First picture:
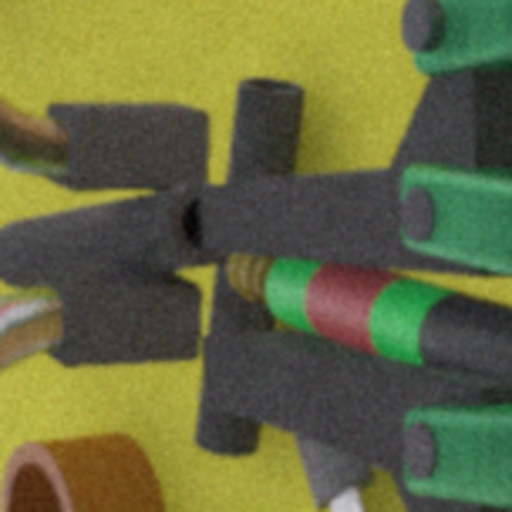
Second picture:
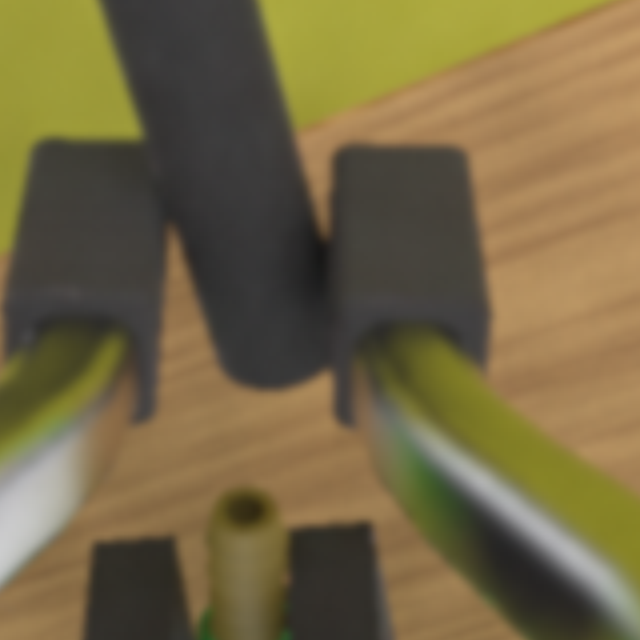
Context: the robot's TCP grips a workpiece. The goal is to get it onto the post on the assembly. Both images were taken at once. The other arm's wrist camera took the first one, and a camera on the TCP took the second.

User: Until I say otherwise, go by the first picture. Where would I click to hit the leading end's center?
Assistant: (207,224)

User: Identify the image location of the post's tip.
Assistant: (248,268)

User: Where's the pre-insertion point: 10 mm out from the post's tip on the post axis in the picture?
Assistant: (209,256)

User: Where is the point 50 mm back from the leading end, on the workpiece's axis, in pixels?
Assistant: (34,252)

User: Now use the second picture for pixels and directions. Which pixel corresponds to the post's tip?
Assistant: (245,510)

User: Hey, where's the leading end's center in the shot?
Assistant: (282,343)

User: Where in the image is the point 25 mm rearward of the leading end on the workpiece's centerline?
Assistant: (199,67)

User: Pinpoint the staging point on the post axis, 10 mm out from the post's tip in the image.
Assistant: (241,408)

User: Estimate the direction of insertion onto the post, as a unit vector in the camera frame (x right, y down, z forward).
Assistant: [0.03, 0.86, 0.50]

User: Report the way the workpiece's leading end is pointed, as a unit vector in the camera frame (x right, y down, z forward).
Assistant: [0.22, 0.81, 0.54]

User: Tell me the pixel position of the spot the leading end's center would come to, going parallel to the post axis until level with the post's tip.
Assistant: (285,492)

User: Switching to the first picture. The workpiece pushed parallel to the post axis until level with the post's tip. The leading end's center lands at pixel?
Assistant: (263,240)

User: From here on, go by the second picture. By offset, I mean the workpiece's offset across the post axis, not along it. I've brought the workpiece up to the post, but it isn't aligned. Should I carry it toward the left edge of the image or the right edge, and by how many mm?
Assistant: The left edge, 3.0 mm

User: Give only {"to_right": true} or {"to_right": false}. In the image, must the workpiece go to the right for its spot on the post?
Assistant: {"to_right": false}

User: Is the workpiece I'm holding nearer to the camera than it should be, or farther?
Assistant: It's farther than it should be.

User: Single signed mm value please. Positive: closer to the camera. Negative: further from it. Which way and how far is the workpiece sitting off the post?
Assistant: -1.6

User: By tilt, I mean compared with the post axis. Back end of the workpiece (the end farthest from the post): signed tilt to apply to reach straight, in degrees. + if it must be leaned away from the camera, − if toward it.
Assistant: 4°

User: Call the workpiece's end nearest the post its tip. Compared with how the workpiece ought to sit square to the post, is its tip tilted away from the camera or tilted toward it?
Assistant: Away from the camera

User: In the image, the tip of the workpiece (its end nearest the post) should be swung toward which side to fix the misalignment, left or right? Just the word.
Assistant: left
